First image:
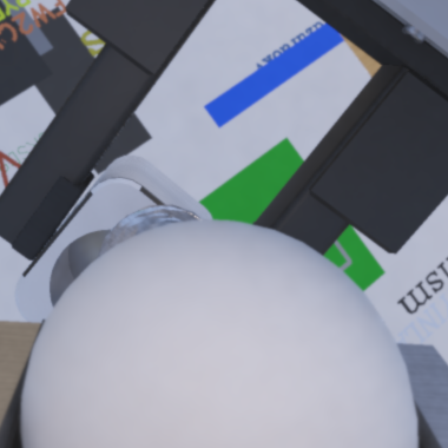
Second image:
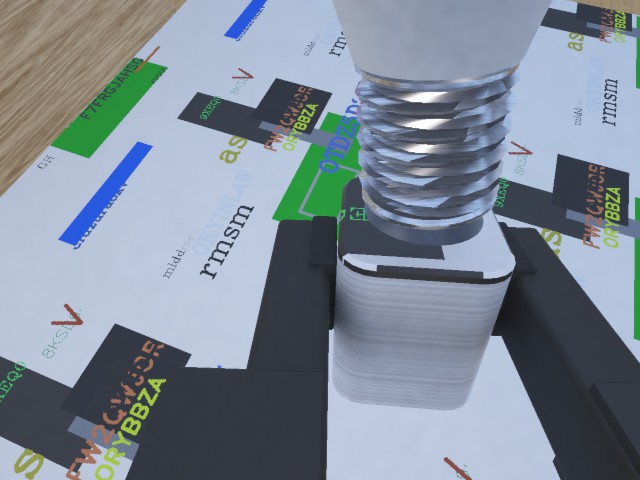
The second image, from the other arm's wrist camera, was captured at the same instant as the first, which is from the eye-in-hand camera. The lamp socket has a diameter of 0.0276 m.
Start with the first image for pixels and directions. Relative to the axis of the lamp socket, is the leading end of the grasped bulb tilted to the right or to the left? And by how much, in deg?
7.5 degrees left
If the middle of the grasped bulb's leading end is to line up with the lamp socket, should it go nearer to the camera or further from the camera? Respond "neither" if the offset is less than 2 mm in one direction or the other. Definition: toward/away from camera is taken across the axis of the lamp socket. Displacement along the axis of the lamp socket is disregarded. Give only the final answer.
further
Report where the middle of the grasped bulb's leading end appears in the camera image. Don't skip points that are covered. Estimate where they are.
(160, 265)
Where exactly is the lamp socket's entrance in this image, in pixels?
(110, 289)
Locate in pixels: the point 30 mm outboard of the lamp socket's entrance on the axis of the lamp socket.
(94, 345)
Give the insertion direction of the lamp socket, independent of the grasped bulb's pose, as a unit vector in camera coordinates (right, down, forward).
[0.05, -0.15, 0.99]
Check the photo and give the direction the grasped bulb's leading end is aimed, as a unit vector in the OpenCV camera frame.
[-0.08, -0.17, 0.98]
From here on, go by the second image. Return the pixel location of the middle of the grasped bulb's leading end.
(427, 192)
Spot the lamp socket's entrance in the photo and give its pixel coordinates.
(422, 211)
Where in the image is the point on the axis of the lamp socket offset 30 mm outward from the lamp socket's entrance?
(445, 81)
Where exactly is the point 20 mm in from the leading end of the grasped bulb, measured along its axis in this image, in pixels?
(433, 89)
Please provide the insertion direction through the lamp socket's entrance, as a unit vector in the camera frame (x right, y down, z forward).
[-0.02, 0.82, 0.57]
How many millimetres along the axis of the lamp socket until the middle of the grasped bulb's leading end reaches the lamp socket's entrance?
12.9 mm
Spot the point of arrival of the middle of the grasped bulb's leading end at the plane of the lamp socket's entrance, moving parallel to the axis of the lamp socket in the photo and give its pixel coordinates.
(417, 246)
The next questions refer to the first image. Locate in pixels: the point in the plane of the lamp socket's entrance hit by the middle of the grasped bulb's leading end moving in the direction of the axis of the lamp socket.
(161, 248)
